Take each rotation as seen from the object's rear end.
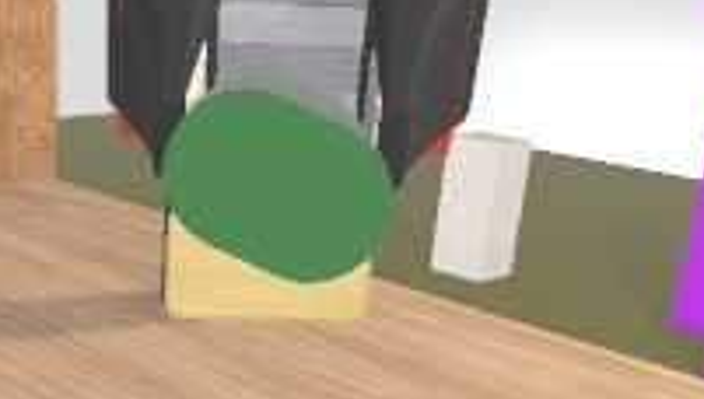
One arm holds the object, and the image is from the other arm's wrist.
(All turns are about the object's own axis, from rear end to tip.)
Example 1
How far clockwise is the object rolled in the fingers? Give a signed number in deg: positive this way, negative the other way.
-21
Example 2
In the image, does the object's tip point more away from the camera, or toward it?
toward
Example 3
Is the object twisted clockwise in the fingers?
no
